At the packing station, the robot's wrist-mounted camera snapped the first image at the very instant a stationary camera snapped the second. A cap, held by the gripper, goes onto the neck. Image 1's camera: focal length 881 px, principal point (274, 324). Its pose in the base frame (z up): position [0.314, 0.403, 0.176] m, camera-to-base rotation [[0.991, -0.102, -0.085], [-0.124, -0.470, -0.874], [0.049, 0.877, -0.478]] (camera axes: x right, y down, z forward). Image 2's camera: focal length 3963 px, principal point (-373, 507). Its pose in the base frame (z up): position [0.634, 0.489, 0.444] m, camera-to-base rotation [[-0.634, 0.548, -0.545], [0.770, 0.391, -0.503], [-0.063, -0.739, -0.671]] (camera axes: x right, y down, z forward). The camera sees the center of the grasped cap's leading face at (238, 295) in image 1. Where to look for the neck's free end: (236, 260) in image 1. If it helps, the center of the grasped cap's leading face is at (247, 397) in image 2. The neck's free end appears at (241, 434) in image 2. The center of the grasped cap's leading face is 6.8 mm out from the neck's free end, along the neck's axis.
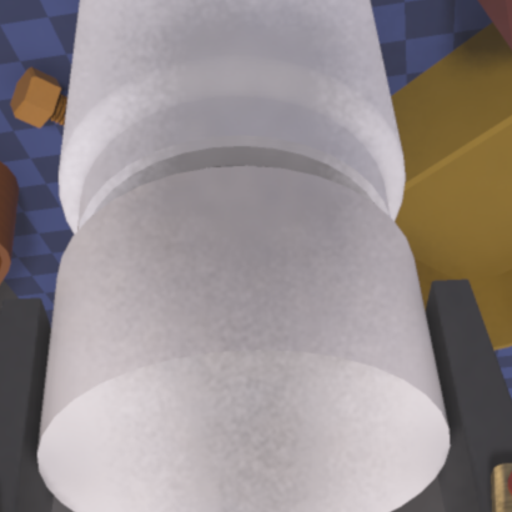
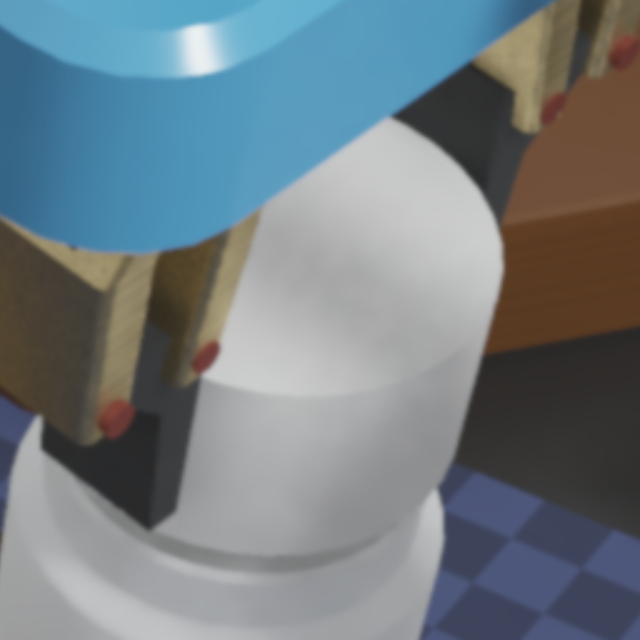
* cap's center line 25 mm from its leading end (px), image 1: (245, 438)
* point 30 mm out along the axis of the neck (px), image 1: (244, 426)
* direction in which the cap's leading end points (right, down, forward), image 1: [-0.06, -0.80, 0.60]
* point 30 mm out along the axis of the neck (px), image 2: (275, 271)
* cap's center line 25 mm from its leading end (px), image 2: (275, 260)
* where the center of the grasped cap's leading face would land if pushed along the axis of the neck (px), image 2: (239, 433)
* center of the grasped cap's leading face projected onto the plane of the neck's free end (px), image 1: (237, 262)
